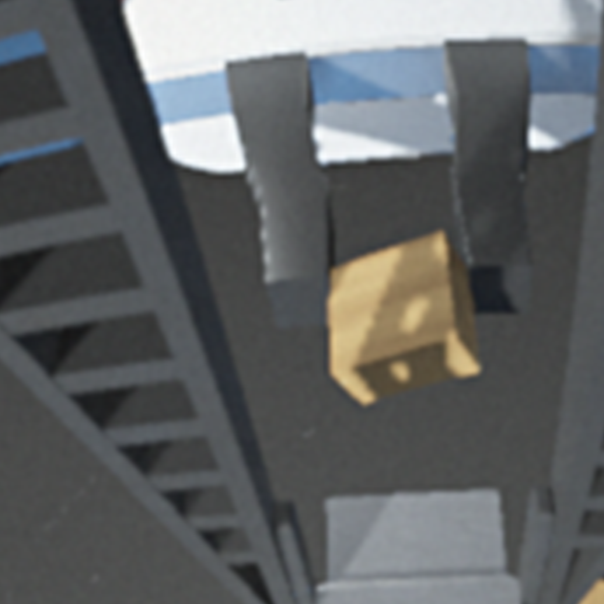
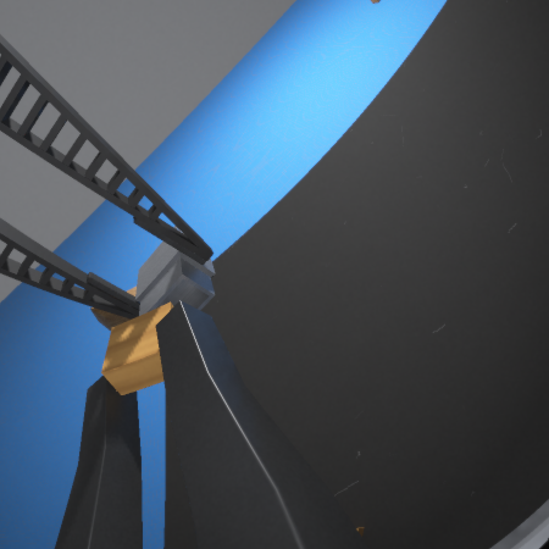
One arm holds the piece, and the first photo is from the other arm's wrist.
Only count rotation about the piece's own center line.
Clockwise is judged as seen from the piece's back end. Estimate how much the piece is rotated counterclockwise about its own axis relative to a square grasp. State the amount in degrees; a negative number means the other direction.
-23

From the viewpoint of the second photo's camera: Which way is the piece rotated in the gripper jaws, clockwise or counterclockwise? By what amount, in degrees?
clockwise, 23°

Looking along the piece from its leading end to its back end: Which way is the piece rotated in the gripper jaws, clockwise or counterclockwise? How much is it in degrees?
counterclockwise, 23°

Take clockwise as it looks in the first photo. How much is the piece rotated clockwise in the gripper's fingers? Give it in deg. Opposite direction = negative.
-23
